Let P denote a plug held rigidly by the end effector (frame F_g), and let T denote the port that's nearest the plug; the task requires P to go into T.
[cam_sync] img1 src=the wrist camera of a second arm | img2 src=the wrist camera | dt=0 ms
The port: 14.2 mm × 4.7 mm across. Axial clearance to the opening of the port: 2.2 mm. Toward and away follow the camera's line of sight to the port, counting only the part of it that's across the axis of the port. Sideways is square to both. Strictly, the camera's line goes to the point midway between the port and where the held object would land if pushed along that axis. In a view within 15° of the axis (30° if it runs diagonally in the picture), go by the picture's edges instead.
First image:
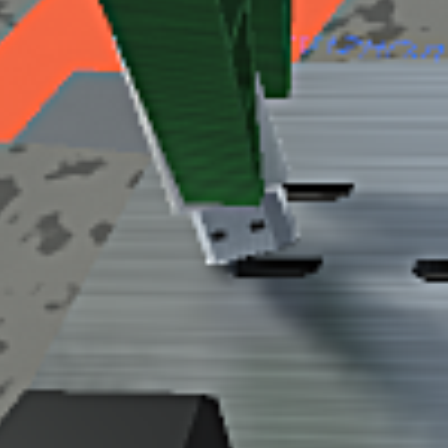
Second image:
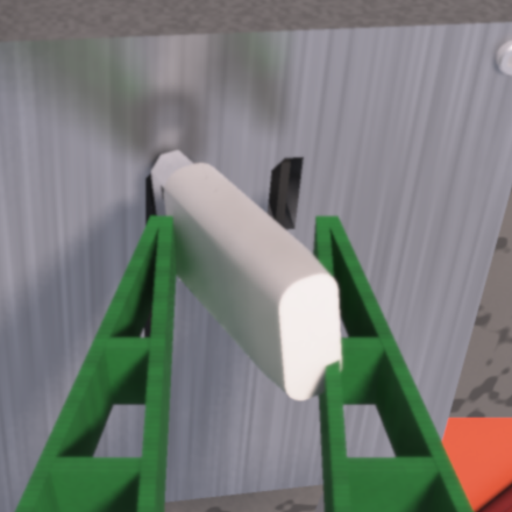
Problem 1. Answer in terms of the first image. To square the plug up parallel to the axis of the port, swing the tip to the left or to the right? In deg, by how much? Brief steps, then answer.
Tip at (252, 252)
10 mm back along its center line: (229, 188)
If it were straight, that would be at (238, 196)
The difference has a component of 7.1 px to the left
At about 6.97 px/mm, that's 7.1 / 6.97 = 1.0 mm
Its back end leans asin(1.0 / 10) = 6° that way, so its tip points to the right
Final answer: Left, 6°

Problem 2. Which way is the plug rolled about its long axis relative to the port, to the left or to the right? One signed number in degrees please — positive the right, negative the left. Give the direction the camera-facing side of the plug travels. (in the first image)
4

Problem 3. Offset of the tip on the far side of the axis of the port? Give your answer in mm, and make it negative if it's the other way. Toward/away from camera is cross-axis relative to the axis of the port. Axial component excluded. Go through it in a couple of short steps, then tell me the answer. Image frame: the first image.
The first image: tip at (252, 252), port at (273, 268)
The second image: tip at (168, 196), port at (161, 202)
Let g be the gap along the axis, d the offset away from the first image's camera, and s the offset to the right in the first image
s ≈ -2.4 mm
In the first image it looks 2.9 mm out along the axis: 0.81 g + 0.59 d = 2.9
In the second image it looks 1.2 mm across the axis (right is positive): 0.96 d + 0.27 s = 1.2
Solving: g = 2.2 mm, d = 1.9 mm
Final answer: 1.9

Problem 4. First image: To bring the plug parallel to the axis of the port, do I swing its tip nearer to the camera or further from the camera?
Further

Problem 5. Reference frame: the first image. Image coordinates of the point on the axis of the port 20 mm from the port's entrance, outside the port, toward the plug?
(246, 154)

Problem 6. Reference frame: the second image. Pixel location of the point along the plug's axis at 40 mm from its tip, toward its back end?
(303, 331)

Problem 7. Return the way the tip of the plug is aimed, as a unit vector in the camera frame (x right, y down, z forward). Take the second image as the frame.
[-0.45, -0.37, 0.81]

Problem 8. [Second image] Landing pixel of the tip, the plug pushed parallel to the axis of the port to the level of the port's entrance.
(166, 186)

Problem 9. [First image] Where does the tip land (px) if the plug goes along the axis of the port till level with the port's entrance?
(255, 264)
